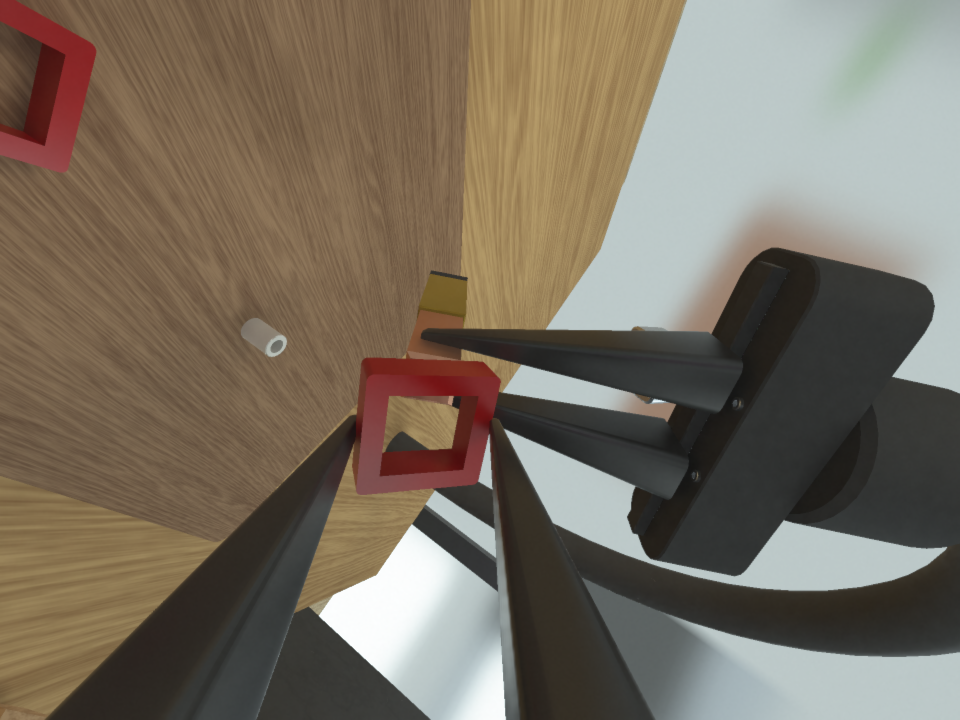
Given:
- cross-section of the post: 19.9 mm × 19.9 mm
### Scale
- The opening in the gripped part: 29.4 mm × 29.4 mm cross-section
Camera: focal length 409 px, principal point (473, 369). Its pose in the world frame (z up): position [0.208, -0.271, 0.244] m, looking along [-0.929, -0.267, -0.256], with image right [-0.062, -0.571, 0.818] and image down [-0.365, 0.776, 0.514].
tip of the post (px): (429, 381)
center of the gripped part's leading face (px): (419, 415)
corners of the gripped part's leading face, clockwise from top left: (361, 356), (486, 361), (465, 462), (351, 470)
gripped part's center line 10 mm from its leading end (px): (426, 430)
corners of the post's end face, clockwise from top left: (410, 357), (455, 365), (447, 403), (404, 396)
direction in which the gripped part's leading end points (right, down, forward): [-0.35, -0.40, 0.84]
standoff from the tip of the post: 11.2 mm
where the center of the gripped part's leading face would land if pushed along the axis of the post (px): (422, 399)
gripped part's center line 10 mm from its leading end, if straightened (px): (416, 432)
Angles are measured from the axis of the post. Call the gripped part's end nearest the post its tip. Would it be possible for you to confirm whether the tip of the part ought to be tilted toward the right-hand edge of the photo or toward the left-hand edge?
It ought to be tilted toward the right-hand edge.
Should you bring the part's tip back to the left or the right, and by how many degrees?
The right, 20°
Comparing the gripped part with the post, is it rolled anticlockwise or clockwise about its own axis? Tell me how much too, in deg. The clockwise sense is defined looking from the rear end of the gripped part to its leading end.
0 deg
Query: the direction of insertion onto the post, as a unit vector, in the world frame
[-0.66, -0.59, -0.47]
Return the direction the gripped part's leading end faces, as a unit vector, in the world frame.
[-0.61, -0.34, -0.71]
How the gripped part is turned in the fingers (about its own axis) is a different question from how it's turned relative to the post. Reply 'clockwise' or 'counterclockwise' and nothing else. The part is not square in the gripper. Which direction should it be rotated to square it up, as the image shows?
counterclockwise
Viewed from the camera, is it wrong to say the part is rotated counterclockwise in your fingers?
Yes
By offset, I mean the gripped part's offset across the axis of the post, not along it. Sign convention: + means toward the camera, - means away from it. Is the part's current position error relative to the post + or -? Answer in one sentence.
The error is -.
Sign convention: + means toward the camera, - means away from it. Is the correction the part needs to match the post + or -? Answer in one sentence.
The correction is +.
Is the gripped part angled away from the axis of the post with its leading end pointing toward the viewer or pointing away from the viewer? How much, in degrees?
6 deg away
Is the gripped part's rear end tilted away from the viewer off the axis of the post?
no
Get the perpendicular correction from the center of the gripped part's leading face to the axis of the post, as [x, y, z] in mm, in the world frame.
[5.5, -6.0, -0.2]
